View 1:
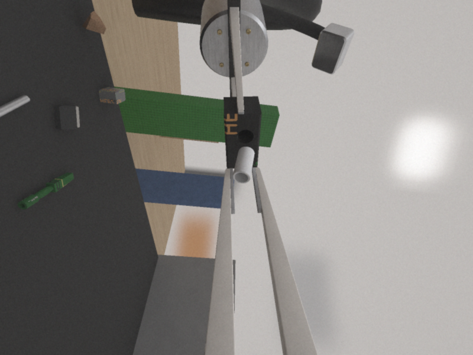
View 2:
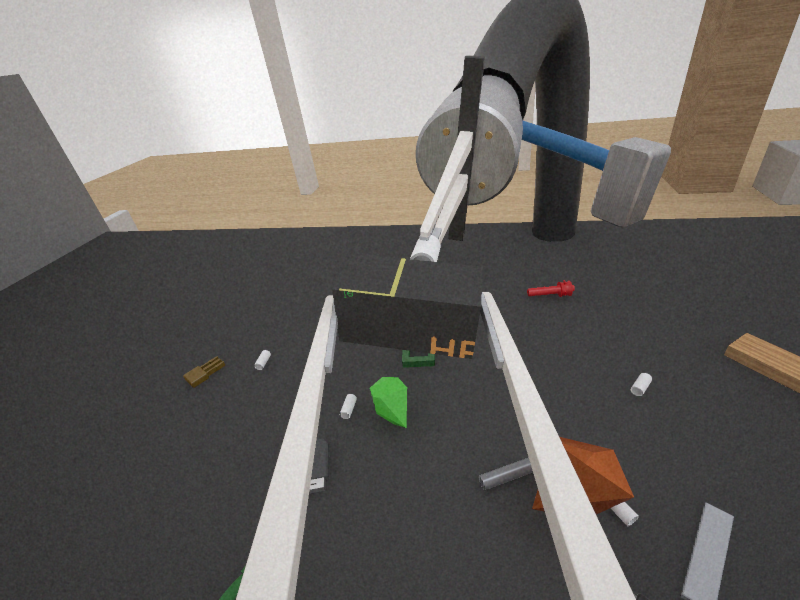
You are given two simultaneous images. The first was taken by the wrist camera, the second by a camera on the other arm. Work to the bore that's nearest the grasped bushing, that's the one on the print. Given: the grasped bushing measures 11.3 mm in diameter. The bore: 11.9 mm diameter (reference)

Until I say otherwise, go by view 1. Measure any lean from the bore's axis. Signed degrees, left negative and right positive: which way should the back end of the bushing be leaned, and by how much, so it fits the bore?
+12°

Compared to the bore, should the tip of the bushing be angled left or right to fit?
Left.

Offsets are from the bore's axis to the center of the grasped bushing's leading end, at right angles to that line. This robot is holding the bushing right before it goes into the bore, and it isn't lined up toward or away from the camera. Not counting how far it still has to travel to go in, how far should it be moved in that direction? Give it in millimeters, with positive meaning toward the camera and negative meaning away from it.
+6.1 mm

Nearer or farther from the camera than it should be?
farther

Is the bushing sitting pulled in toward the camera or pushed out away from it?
Pushed out away from the camera, 6.1 mm.
